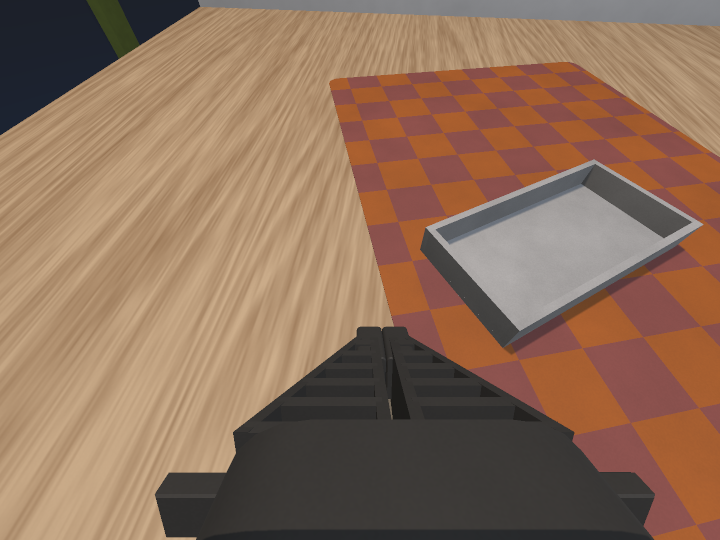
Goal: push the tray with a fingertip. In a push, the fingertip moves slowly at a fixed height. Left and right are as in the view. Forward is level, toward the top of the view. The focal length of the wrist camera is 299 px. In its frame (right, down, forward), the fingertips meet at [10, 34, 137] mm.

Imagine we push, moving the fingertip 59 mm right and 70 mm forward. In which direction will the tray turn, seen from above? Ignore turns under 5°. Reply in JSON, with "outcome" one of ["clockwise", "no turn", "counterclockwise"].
{"outcome": "clockwise"}

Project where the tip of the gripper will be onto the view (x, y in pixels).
[474, 233]

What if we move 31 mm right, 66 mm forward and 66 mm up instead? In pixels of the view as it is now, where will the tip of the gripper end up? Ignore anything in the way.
[459, 130]

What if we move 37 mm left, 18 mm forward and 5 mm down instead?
[307, 315]
